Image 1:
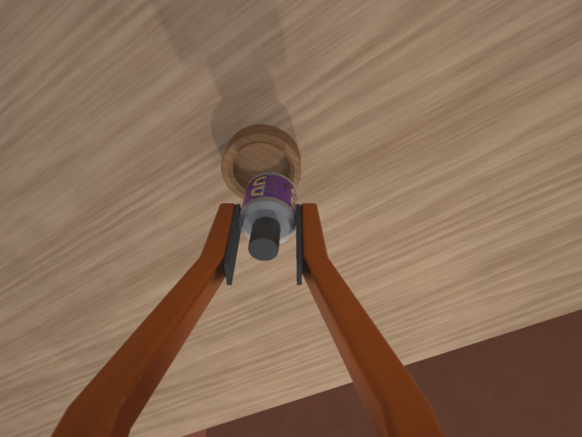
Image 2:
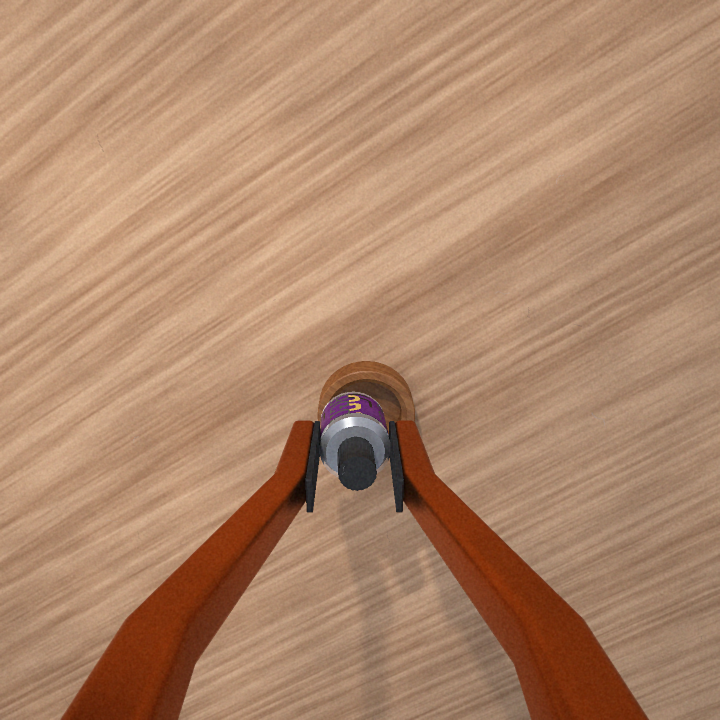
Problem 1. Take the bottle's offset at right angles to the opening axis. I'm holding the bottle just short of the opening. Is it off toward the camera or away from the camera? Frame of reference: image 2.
It's off toward the camera.

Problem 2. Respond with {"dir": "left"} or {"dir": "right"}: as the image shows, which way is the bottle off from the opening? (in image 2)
{"dir": "left"}

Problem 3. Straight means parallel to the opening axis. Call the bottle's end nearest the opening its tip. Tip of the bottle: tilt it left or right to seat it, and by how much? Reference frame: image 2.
Right by 2°

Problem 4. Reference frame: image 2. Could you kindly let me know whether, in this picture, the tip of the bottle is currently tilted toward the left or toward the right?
The tip is tilted toward the left.

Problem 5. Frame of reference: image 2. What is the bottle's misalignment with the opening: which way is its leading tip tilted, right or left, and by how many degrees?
Left, 2 degrees
